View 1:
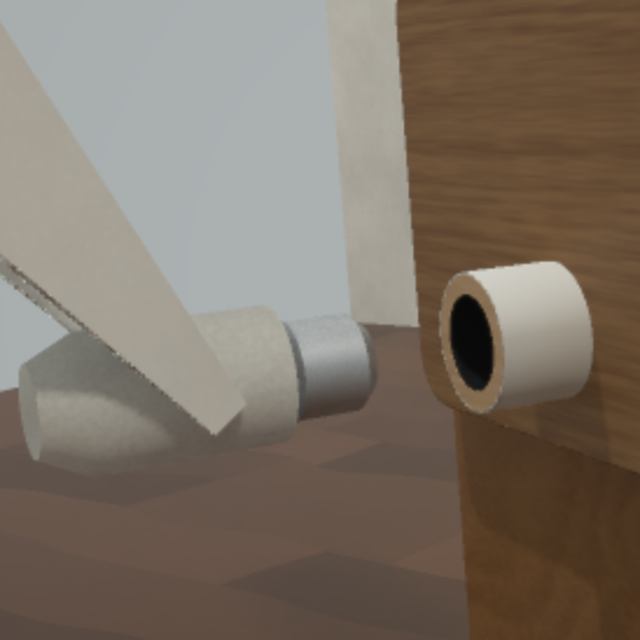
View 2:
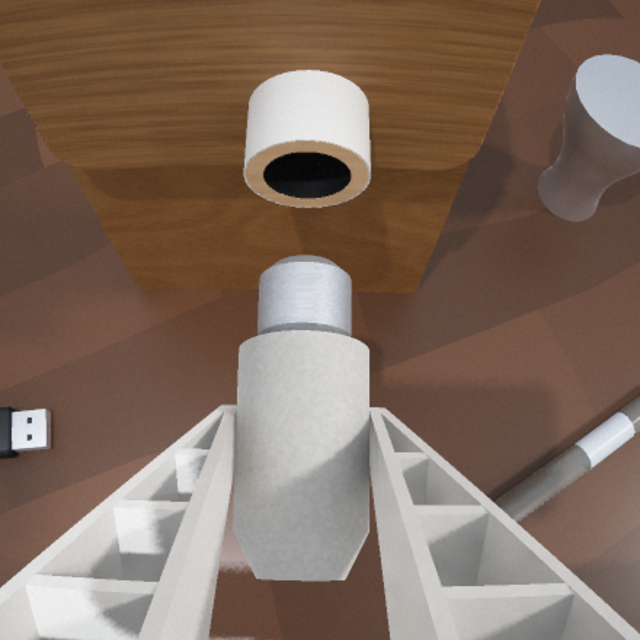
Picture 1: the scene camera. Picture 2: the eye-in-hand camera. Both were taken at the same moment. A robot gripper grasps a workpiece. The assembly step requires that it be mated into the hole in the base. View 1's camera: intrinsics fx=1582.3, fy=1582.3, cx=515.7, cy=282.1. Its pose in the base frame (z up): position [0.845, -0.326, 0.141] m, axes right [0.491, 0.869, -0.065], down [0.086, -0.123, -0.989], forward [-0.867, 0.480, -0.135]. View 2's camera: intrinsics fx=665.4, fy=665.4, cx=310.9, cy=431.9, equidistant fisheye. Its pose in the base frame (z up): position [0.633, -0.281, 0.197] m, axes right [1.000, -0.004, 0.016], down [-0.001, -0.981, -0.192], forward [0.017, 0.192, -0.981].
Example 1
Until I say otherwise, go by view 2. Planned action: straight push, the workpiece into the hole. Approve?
Yes. It's lined up and straight, so slide it straight in.
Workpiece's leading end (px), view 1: (363, 359)
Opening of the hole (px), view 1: (471, 342)
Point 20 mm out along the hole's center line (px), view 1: (349, 361)
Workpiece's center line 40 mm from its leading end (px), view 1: (90, 402)
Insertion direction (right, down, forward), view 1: [0.88, -0.12, 0.46]
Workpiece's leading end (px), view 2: (305, 269)
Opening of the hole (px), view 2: (307, 176)
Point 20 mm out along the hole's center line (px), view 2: (305, 282)
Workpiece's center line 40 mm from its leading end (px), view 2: (301, 524)
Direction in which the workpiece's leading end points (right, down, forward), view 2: [0.01, -0.98, 0.19]
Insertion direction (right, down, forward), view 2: [0.01, -0.98, 0.19]
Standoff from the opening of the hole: 17.7 mm
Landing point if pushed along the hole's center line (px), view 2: (307, 176)
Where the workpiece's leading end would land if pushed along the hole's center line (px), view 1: (471, 342)
